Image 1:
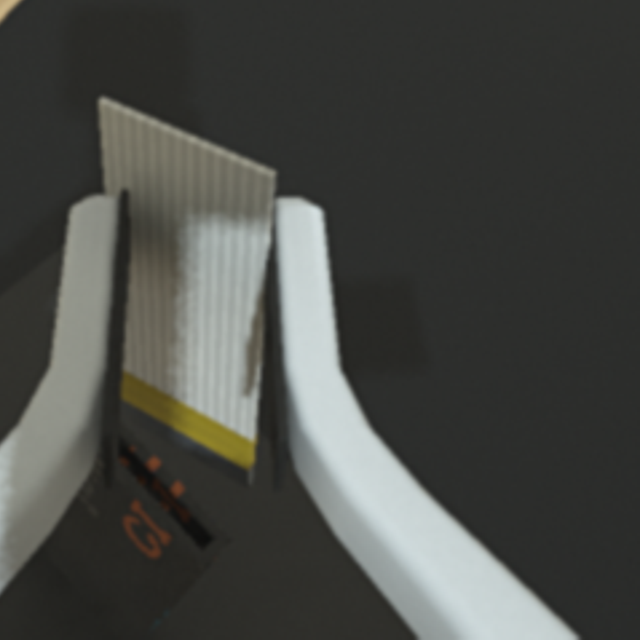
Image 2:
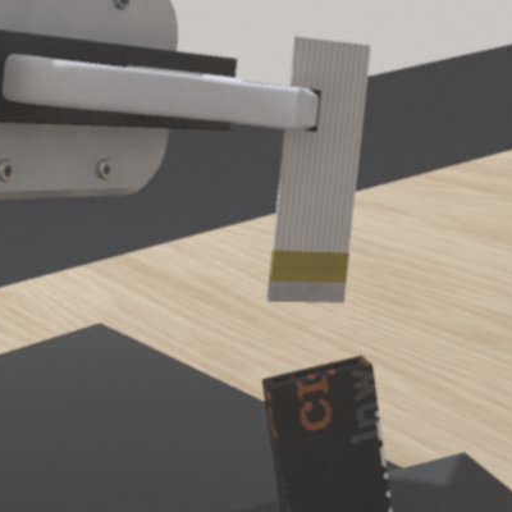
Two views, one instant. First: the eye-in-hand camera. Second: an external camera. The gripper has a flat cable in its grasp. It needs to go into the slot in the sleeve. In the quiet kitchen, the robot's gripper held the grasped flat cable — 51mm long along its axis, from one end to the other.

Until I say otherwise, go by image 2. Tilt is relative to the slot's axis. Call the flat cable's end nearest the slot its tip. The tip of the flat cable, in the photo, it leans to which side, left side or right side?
left

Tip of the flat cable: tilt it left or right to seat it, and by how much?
Right by 13.7°

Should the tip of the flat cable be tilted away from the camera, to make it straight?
Yes

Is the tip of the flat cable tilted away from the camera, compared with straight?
No

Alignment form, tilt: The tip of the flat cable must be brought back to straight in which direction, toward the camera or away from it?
The tip must be brought back 7.8° away from the camera.
